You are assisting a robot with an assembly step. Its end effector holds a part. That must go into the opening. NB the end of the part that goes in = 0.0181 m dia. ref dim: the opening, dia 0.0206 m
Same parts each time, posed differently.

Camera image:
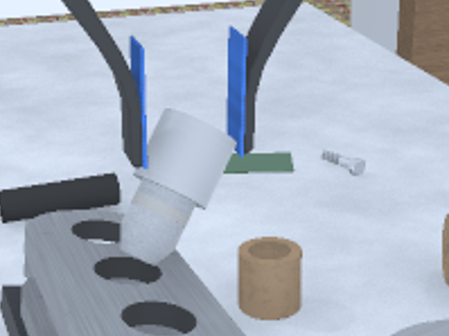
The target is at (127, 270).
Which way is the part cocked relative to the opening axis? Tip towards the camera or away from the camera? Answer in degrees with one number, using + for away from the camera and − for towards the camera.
-22.0
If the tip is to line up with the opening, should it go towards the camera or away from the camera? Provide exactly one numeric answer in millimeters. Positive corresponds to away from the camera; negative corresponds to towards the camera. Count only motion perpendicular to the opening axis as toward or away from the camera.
-3.4
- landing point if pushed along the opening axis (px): (136, 266)
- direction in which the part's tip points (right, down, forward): [-0.43, 0.90, -0.01]

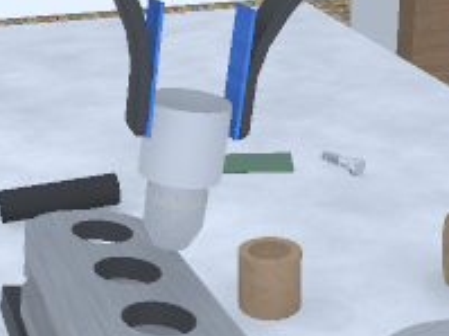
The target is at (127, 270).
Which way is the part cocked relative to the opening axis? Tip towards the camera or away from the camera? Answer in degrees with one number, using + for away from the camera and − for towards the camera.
2.6
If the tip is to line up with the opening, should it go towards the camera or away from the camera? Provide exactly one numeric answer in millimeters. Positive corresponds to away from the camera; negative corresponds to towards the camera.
-3.6
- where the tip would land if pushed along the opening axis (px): (167, 269)
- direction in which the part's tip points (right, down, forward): [-0.12, 0.90, 0.41]

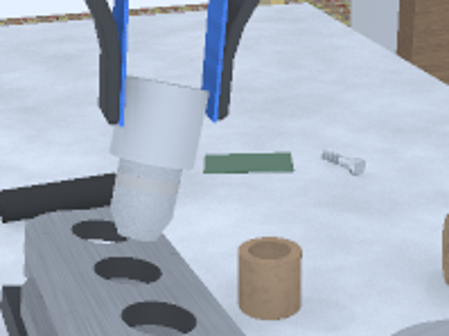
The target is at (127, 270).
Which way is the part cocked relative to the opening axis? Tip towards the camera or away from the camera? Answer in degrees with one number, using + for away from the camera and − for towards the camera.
-10.4
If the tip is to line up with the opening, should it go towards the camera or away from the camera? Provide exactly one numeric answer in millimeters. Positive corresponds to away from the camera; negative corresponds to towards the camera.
6.6
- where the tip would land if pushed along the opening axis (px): (132, 279)
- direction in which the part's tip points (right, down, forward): [-0.19, 0.96, 0.19]

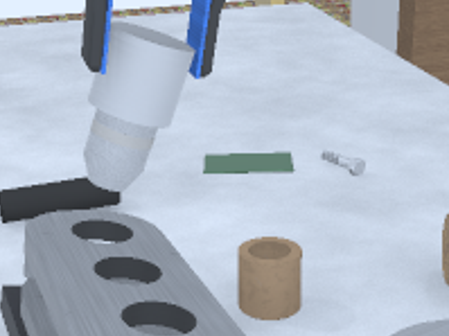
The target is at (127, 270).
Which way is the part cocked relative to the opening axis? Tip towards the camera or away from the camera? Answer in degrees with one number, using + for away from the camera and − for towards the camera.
-0.6
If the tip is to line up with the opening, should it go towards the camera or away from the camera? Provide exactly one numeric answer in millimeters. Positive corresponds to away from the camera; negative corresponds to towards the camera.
-1.1
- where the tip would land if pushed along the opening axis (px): (99, 266)
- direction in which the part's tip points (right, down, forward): [-0.31, 0.89, 0.34]

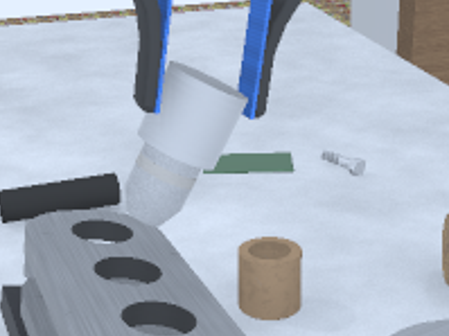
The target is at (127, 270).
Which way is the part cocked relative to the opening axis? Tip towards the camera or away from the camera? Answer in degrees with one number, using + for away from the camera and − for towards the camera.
-3.7
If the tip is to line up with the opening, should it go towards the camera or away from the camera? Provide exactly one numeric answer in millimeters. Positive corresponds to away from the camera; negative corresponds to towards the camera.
-1.0
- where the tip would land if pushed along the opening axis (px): (137, 270)
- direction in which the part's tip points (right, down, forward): [-0.42, 0.86, 0.29]

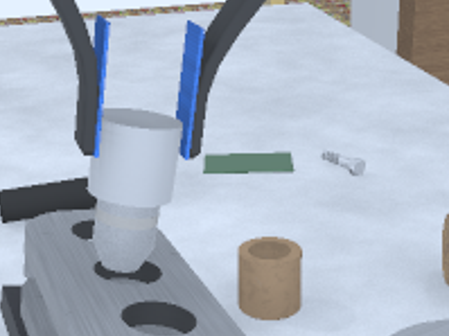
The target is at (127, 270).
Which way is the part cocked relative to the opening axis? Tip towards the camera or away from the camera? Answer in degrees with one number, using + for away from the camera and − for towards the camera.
-2.0
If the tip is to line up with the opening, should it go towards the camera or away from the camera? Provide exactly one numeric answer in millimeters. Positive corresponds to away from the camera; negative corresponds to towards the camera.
3.9
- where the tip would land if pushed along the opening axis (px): (119, 274)
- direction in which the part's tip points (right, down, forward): [-0.14, 0.93, 0.34]
